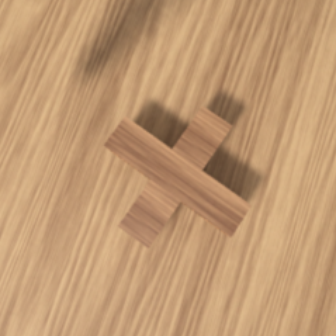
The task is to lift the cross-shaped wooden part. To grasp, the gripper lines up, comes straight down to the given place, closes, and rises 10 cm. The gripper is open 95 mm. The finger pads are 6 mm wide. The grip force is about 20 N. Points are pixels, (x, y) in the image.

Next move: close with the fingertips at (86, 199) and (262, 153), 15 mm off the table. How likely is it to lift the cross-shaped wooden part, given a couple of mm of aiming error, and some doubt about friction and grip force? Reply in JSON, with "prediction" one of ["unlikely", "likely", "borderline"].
{"prediction": "likely"}
